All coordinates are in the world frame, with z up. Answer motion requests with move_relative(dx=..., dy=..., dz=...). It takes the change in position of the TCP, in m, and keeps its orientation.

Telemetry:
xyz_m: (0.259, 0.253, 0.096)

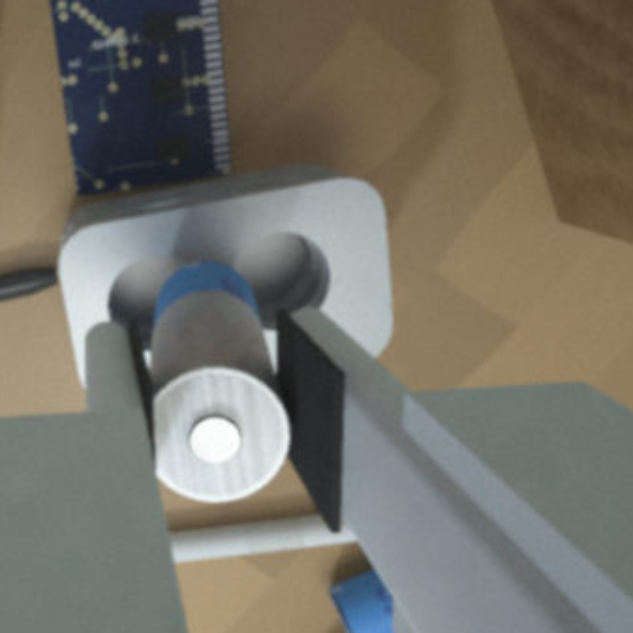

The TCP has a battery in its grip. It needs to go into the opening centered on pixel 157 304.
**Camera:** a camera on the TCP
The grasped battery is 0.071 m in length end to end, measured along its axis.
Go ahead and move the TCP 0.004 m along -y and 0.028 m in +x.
move_relative(dx=0.028, dy=-0.004, dz=0.000)
